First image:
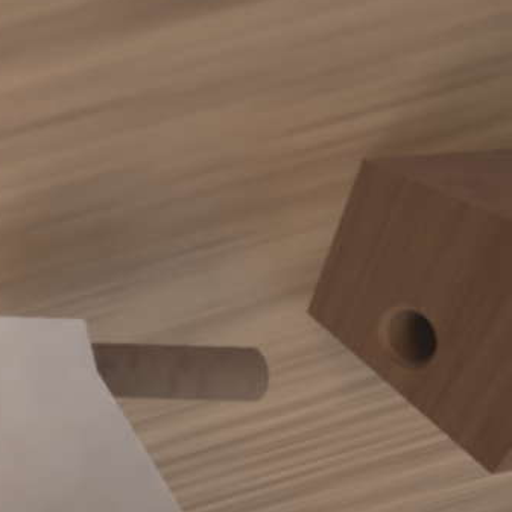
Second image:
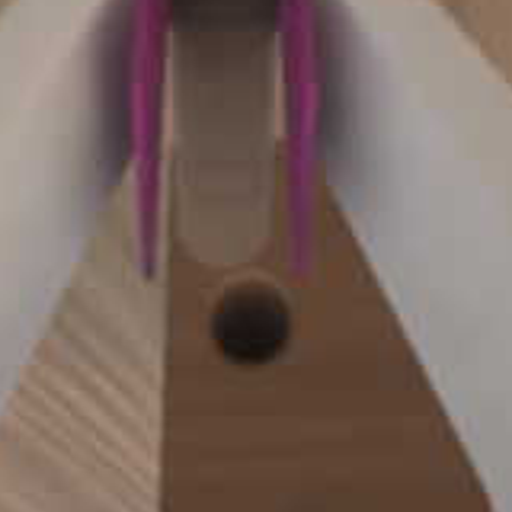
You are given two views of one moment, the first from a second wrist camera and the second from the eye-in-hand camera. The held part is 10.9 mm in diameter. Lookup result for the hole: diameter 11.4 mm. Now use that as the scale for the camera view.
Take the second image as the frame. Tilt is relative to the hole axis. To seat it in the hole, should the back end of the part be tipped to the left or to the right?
left

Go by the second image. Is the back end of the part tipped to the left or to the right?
right

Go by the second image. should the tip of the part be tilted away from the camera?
yes

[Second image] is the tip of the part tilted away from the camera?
no

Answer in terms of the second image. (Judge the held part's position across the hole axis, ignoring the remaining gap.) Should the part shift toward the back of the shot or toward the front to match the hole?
Toward the back

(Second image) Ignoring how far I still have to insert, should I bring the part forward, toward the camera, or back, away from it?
I should bring it back.

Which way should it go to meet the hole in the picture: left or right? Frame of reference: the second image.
Right

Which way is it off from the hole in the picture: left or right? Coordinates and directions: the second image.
Left
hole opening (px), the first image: (405, 337)
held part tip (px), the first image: (256, 374)
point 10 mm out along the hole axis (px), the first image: (364, 342)
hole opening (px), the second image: (250, 317)
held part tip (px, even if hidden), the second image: (223, 228)
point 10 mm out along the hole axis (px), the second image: (248, 289)
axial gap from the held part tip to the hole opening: 35.8 mm
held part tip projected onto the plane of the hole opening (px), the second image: (236, 339)
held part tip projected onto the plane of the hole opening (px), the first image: (412, 353)

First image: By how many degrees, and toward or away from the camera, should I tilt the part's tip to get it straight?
5 degrees, away from the camera.

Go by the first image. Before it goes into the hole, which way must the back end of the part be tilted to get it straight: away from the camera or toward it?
The back end must be tilted 5° toward the camera.
